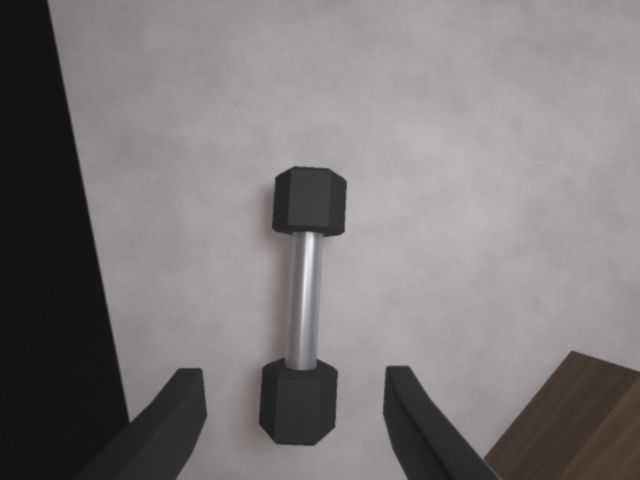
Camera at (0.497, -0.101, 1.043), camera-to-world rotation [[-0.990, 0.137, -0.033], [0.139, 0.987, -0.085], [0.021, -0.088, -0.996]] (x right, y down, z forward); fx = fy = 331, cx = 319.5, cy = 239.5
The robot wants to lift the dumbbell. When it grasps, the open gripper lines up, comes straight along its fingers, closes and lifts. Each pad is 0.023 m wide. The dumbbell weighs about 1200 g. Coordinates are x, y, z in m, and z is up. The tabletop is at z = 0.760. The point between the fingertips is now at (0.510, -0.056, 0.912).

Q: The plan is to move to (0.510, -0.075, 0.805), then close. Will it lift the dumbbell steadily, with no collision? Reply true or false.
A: false

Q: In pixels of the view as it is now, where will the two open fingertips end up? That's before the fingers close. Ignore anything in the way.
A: (250, 309) and (347, 308)

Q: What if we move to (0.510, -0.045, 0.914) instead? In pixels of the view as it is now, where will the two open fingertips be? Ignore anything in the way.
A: (205, 426) and (390, 423)

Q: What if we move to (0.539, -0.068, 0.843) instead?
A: (190, 335) and (306, 334)
